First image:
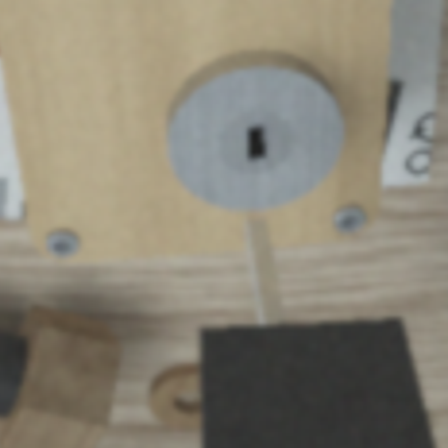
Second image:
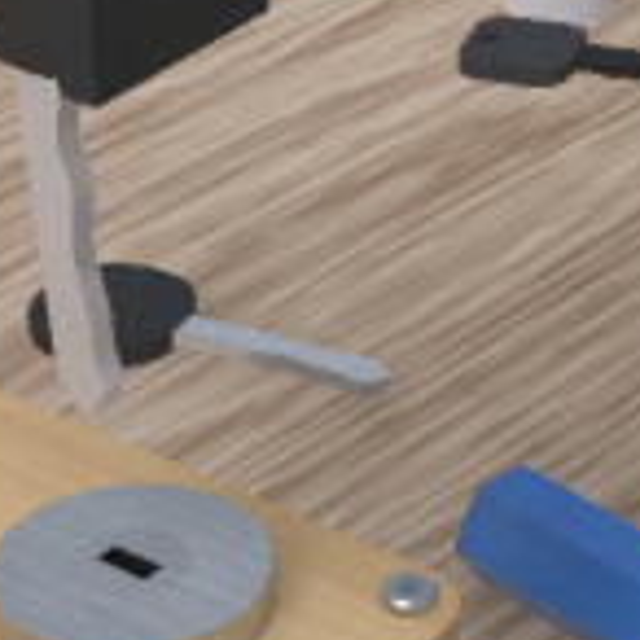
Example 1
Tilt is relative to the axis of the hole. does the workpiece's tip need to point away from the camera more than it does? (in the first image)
no
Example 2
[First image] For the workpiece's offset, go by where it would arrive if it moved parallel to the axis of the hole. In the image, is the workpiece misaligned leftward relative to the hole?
Yes
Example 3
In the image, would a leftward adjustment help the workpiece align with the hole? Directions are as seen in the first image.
No
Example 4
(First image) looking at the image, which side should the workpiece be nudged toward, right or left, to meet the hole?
right
